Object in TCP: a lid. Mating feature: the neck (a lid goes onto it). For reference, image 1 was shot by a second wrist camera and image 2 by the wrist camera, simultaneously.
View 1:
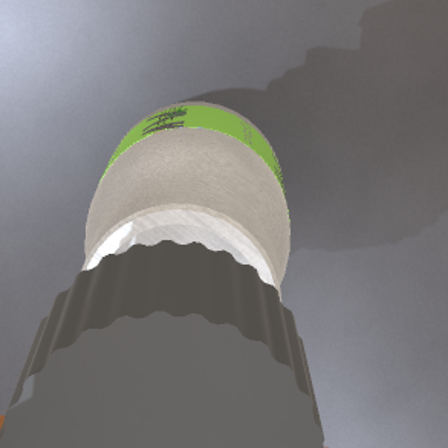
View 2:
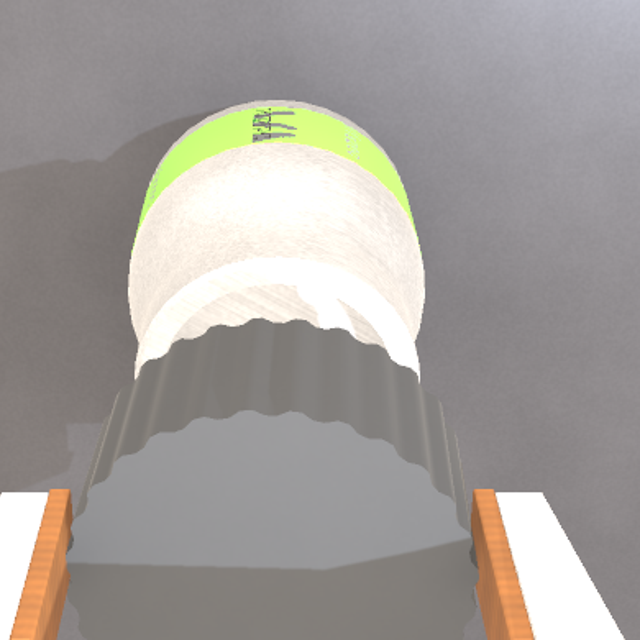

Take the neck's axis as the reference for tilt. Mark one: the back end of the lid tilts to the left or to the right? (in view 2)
left
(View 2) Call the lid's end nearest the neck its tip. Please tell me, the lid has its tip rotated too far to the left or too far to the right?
Too far to the right.
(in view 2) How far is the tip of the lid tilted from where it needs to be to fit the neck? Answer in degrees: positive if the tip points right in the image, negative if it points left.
+2.7°
